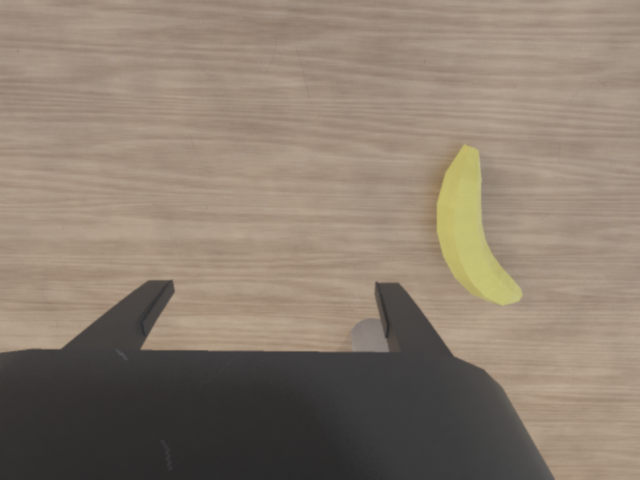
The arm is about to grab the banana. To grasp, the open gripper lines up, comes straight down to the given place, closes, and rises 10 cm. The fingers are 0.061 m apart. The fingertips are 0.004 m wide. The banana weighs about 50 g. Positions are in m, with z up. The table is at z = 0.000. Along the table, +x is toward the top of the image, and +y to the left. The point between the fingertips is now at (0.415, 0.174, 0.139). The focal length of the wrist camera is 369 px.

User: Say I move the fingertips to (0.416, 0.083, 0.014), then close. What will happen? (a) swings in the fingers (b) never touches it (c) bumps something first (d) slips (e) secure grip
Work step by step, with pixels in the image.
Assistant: Open fingertips: (396, 173) and (496, 175)
Their height above the table: 0.014 m
Way in: clear.
The fingers overlap it by 0.006 m from their tips.
They meet a corner or a slope.
That's too steep for friction to hold.
Answer: d
